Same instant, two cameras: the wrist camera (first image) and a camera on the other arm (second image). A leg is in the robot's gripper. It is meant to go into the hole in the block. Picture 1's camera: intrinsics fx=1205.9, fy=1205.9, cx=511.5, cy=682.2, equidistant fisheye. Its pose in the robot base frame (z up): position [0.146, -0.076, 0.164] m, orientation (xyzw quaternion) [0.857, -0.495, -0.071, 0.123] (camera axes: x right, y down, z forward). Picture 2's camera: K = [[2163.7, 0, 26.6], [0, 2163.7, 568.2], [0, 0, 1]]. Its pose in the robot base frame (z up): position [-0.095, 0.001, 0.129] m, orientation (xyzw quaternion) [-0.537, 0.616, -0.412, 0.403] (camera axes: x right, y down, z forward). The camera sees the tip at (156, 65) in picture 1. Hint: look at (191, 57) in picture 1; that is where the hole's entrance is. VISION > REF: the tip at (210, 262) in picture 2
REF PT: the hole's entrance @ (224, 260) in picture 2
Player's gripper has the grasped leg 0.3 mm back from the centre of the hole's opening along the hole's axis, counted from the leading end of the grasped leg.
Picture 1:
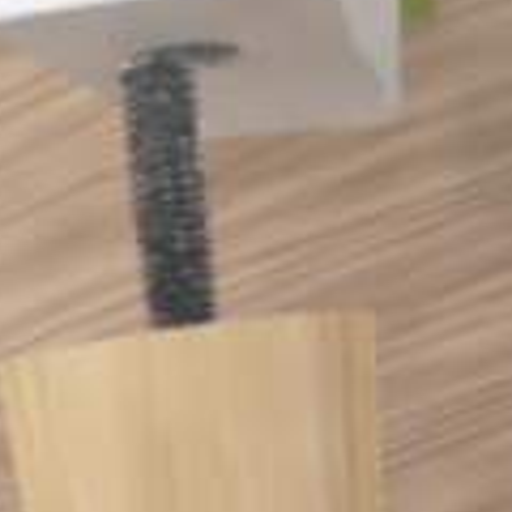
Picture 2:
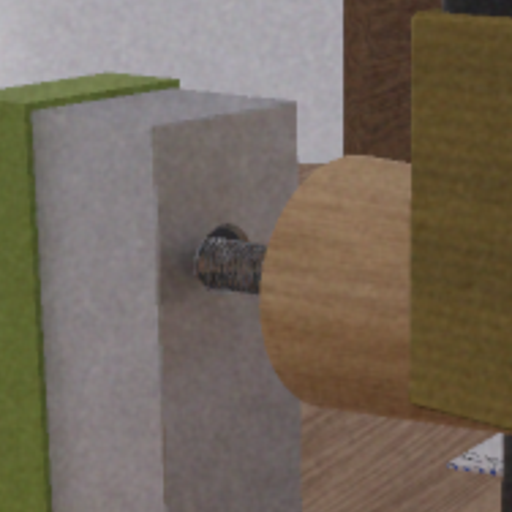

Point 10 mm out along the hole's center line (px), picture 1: (193, 187)
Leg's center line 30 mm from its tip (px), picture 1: (199, 461)
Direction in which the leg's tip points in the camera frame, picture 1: [-0.10, -0.96, -0.27]
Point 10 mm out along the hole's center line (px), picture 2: (283, 271)
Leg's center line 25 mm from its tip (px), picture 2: (376, 288)
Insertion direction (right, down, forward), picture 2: [-0.61, -0.24, 0.76]
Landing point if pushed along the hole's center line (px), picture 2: (208, 261)
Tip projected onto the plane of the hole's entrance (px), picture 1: (156, 60)
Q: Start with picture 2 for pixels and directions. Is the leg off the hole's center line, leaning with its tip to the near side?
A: Yes
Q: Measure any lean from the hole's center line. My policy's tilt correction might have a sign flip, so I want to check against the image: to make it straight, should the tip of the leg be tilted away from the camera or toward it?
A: The tip should be tilted away from the camera.
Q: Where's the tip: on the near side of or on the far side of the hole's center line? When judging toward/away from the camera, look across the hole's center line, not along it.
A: Near side
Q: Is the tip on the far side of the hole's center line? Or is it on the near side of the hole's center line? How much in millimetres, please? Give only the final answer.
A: Near side, 2.5 mm
